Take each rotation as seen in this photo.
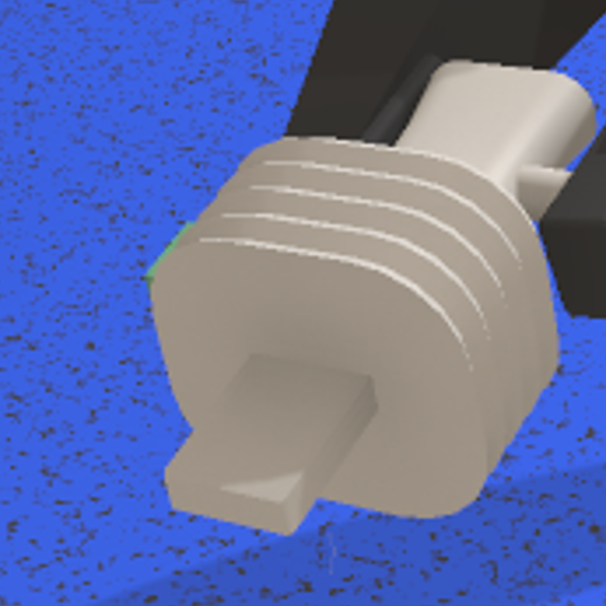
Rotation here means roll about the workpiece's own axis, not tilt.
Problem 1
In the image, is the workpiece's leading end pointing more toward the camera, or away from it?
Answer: Toward
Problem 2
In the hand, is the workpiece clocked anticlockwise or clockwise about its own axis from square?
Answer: Clockwise
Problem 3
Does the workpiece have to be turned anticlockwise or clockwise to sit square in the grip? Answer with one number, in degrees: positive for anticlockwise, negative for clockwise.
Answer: +8
